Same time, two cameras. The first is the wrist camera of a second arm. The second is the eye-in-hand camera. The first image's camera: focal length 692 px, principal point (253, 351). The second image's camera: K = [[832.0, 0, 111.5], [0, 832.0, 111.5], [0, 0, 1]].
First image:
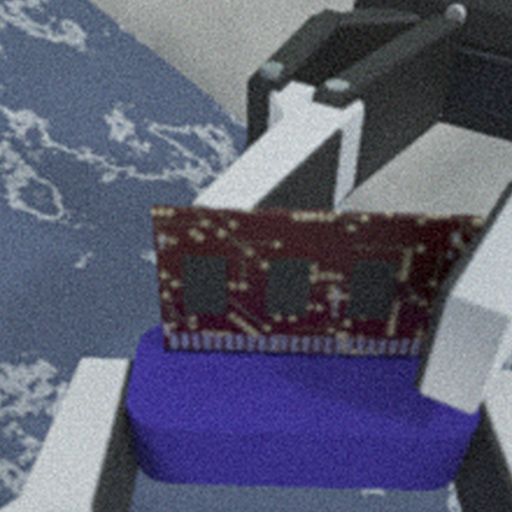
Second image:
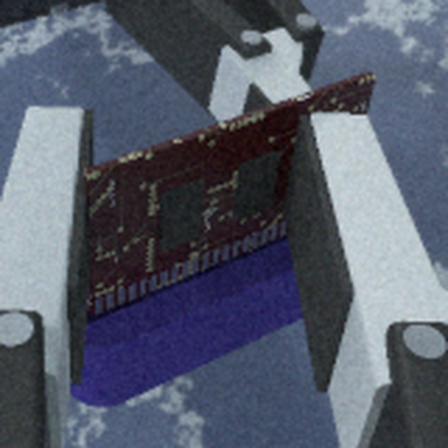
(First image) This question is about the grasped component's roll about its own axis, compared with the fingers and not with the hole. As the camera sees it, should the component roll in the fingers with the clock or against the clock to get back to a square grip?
with the clock
